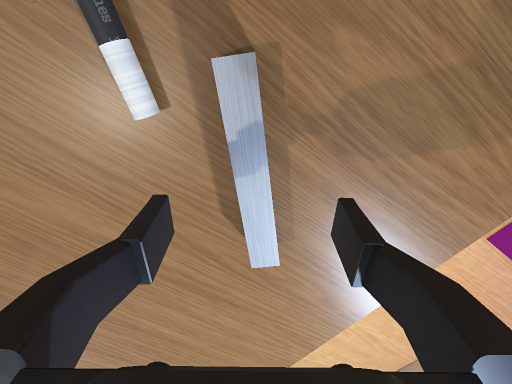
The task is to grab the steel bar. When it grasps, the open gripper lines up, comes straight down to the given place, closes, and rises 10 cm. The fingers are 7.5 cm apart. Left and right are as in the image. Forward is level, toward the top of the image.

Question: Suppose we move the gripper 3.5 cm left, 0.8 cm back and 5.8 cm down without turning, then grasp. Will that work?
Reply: No.
